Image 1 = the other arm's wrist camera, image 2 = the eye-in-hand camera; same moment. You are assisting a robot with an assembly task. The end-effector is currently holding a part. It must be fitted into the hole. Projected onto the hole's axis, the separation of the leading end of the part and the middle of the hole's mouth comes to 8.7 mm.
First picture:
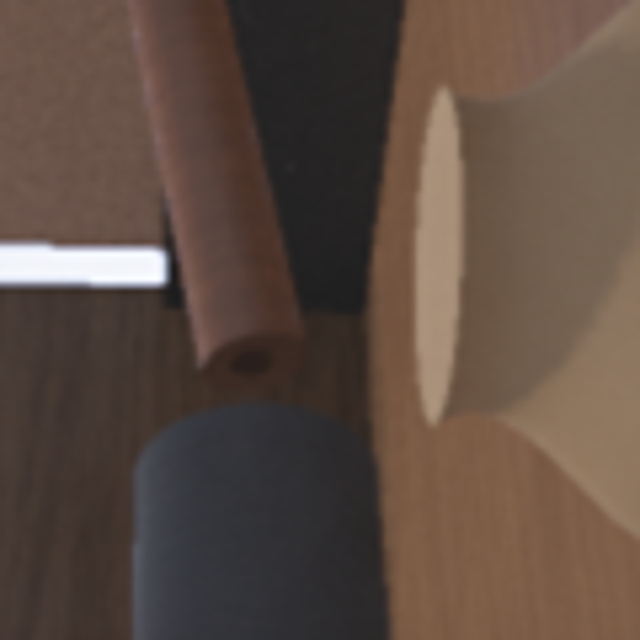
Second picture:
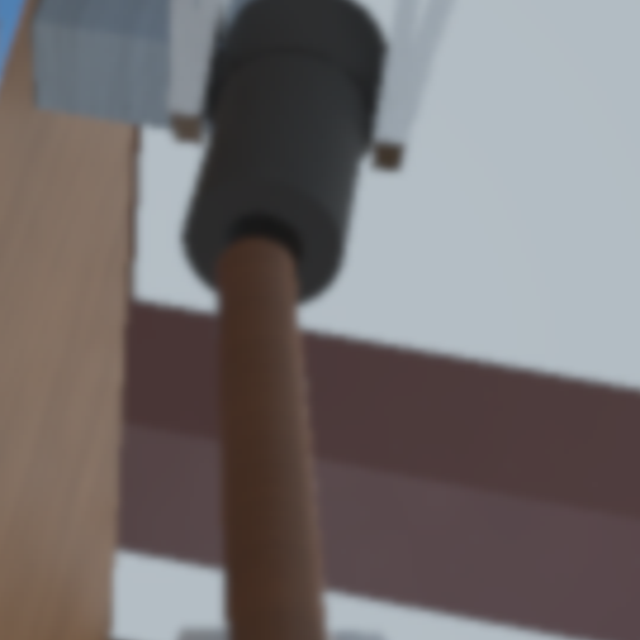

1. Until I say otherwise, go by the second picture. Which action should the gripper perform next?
Swing the part's back end 9° to the left and 8° away from the viewer, pivoting on its tip. Shift the part 3.3 mm away from the viewer. Then slide it straight in.
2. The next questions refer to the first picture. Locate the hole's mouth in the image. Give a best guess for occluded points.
[256, 477]
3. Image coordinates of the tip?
[254, 362]
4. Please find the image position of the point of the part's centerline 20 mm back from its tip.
[211, 162]
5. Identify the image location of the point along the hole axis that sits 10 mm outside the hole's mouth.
[253, 375]
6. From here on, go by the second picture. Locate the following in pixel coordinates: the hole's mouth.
[262, 246]
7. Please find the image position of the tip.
[254, 272]
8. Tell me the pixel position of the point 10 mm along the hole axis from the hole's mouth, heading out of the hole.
[249, 304]
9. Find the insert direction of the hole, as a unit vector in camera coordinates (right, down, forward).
[0.18, -0.67, 0.72]
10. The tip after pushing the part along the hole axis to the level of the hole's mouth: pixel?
[266, 223]
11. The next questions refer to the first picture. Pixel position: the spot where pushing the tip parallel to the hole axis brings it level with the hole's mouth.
[257, 451]
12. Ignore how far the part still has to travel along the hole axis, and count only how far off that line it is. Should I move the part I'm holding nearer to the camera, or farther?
I should move it farther.
